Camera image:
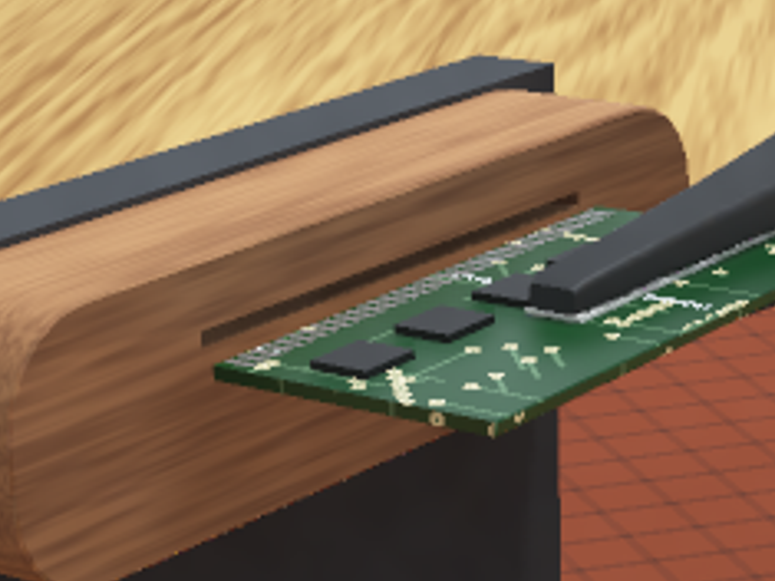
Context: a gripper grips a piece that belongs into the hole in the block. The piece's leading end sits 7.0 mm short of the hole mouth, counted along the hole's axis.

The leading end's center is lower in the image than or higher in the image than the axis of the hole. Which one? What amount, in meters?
Lower, 0.0022 m
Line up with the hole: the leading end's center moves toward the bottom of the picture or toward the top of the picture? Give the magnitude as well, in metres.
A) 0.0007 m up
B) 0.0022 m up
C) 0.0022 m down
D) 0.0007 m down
B
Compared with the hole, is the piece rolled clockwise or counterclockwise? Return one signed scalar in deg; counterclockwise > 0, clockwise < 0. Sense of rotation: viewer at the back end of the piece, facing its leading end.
1.1
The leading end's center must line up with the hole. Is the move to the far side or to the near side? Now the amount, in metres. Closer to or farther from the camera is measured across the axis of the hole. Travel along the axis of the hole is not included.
Far side, 0.0062 m
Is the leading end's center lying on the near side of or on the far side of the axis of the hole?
Near side
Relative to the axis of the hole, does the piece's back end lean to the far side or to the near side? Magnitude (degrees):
Far side, 0.1°
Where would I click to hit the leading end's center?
[417, 286]
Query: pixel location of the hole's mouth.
[403, 264]
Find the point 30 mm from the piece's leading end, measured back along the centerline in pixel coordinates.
[644, 326]
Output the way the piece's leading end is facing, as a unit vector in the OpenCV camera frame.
[-0.79, -0.22, 0.58]
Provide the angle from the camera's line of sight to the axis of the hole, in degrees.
53.8°
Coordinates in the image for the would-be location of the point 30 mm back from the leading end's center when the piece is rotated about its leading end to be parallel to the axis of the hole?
[644, 325]
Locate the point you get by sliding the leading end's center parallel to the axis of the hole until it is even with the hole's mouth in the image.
[367, 278]
